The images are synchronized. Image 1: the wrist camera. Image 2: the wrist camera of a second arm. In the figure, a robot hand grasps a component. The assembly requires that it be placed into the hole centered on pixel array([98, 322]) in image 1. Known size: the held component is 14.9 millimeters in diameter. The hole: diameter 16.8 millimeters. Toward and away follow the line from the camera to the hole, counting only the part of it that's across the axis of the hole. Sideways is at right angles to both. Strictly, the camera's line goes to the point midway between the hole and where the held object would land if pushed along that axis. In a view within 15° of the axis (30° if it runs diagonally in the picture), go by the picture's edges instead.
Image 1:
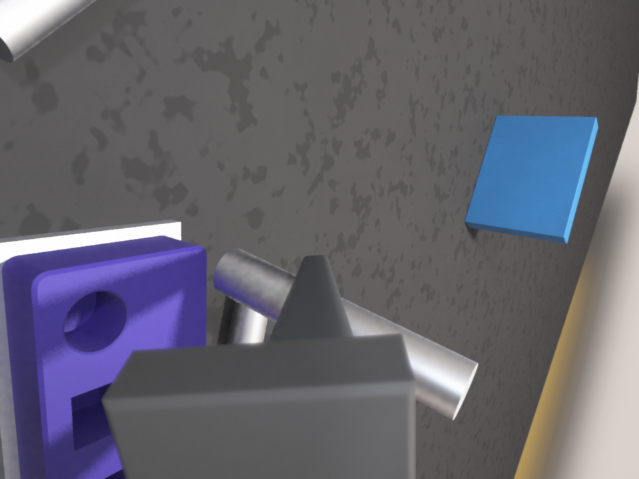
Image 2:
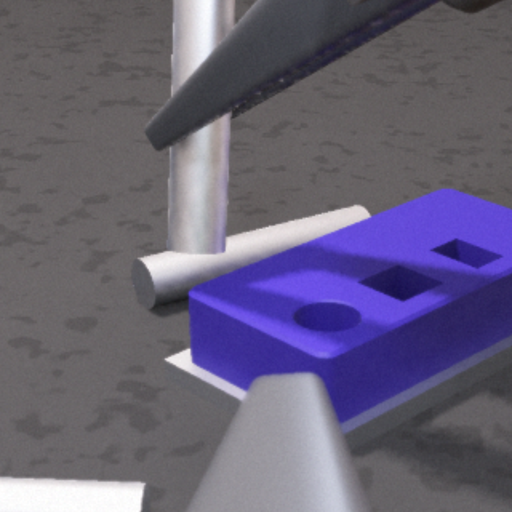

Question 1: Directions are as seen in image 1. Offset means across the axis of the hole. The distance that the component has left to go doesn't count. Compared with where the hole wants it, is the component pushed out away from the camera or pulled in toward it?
Pushed out
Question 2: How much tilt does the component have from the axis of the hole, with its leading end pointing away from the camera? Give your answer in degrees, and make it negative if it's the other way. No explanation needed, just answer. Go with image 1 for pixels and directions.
-13
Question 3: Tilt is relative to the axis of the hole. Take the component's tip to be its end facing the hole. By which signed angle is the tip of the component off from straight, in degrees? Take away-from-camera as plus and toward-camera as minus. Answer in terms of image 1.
-13°
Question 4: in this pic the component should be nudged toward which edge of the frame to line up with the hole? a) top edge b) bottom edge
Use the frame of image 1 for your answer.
b
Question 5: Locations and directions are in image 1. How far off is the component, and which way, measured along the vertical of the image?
28.0 mm toward the top
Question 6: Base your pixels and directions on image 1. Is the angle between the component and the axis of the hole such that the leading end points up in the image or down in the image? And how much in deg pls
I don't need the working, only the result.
Up, 6°
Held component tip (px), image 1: [230, 270]
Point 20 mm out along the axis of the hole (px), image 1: [138, 346]
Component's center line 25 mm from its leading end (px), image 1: [294, 303]
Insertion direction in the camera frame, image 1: [-0.78, -0.18, 0.61]
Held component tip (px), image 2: [196, 249]
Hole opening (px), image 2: [327, 315]
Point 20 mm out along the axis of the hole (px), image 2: [329, 240]
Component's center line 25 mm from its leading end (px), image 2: [199, 150]
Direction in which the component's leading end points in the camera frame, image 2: [-0.05, 0.96, 0.26]
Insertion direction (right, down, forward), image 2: [-0.01, 0.87, 0.49]
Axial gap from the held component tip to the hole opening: 8.2 mm
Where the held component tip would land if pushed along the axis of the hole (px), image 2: [197, 278]
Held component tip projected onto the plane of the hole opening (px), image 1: [213, 264]
